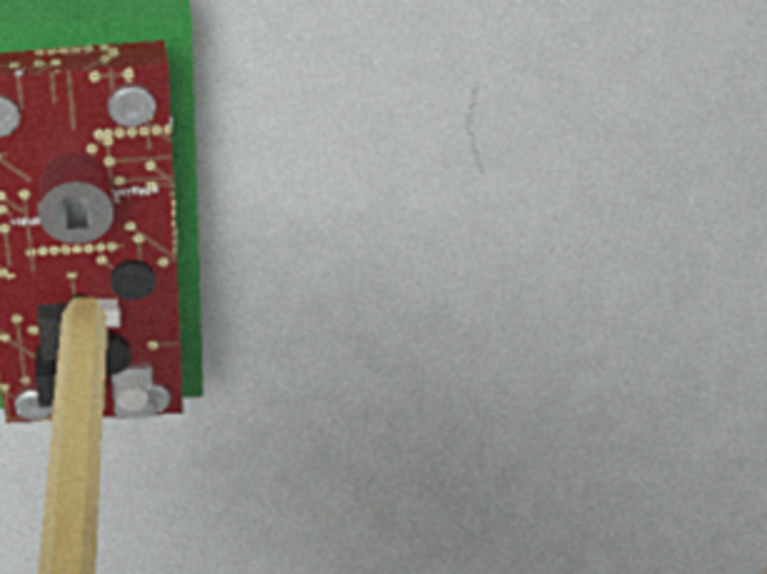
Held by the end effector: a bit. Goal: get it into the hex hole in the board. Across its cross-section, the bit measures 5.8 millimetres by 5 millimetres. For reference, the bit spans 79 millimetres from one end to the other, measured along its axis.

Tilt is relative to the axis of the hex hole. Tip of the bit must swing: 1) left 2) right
1

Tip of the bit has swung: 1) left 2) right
2

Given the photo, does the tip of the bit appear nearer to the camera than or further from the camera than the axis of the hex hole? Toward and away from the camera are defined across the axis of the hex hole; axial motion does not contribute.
Further

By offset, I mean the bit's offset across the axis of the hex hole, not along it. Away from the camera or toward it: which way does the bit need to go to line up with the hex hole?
toward

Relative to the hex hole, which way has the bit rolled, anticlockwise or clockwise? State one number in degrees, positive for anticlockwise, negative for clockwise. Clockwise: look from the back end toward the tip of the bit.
-4.4

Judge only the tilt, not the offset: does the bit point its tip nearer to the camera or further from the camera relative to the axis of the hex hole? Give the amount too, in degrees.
Further, 3.1°

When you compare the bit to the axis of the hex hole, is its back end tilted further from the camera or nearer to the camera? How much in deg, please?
Nearer, 3.1°
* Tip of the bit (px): (84, 312)
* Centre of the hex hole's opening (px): (75, 213)
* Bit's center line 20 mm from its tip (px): (77, 415)
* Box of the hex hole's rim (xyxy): [55, 197, 96, 229]
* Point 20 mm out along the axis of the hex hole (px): (77, 302)
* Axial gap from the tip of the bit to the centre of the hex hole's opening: 18 mm
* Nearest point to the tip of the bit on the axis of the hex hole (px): (77, 293)
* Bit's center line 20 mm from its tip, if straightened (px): (87, 422)
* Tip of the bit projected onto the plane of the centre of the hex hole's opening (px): (82, 231)
